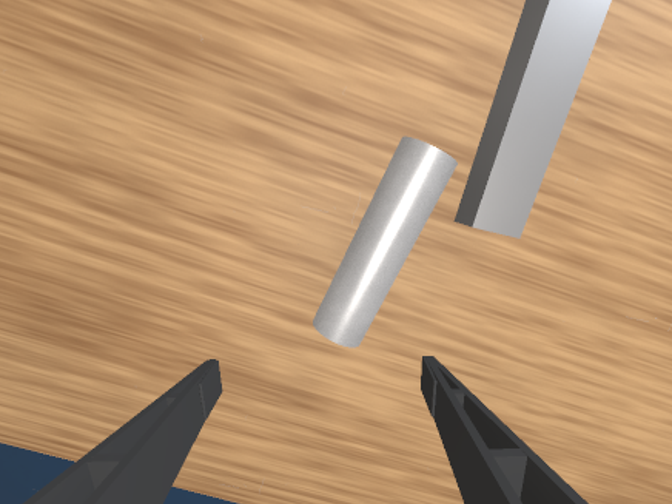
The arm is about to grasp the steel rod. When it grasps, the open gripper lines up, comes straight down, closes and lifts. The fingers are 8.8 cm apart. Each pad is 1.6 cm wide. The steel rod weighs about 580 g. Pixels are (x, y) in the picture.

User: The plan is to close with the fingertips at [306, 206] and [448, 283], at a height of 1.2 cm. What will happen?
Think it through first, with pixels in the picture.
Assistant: Way in: clear.
The fingers overlap it by 1.8 cm from their tips.
Width at the pads: 3.0 cm
Once gripped, the pads press on it head-on.
Weight: about 580 g
Center of mass: [379, 248], 0.1 cm horizontally from the middle of where it's gripped
The pads can hold that.
Answer: It's held firmly, and lifts cleanly.
